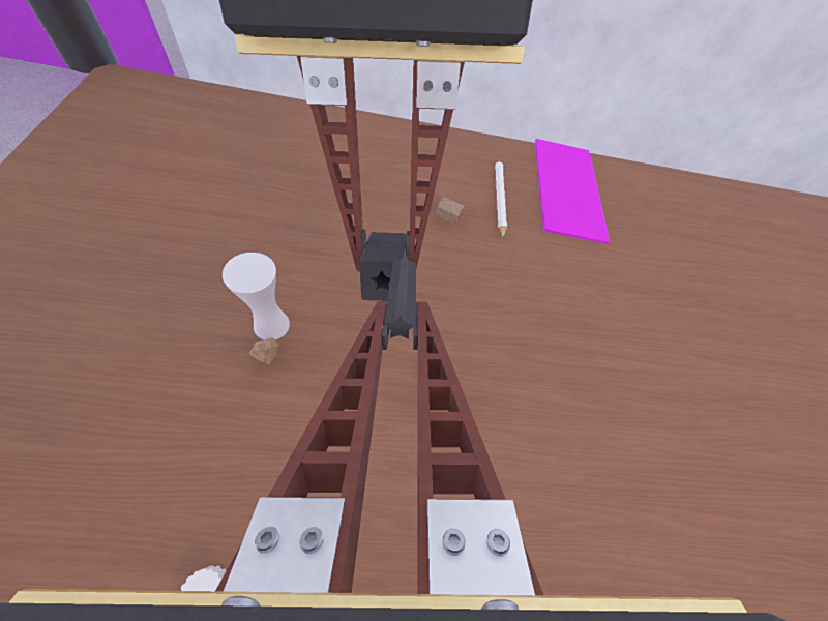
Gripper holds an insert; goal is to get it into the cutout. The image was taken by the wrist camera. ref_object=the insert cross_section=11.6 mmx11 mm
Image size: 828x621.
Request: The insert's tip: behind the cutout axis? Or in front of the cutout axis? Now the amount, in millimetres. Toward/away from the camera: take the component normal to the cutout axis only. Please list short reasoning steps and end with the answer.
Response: Tip at (404, 265), cutout at (382, 281)
Gap along the axis ≈ 0.9 mm
Pushed straight in, it lands at (404, 264)
Its miss has a component of 20.6 px toward the viewer
Scale that way ≈ 1.74 px/mm
Offset = 20.6 / 1.74 = 11.8 mm
So: 11.8 mm in front
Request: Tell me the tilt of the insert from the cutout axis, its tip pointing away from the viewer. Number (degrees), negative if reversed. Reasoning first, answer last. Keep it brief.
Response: If it were straight, the insert would be seen about 25° from end-on
It's seen about 25° from end-on
Its rear end leans 25 - 25 = 0°
So: 0
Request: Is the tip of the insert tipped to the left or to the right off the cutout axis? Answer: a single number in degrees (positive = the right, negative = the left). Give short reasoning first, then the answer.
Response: Tip at (404, 265)
50 mm back along its center line: (400, 319)
If it were straight, that would be at (398, 320)
The difference has a component of 1.9 px to the right
At about 2.59 px/mm, that's 1.9 / 2.59 = 0.7 mm
Its rear end leans asin(0.7 / 50) = 1° that way, so its tip points to the left
So: -1
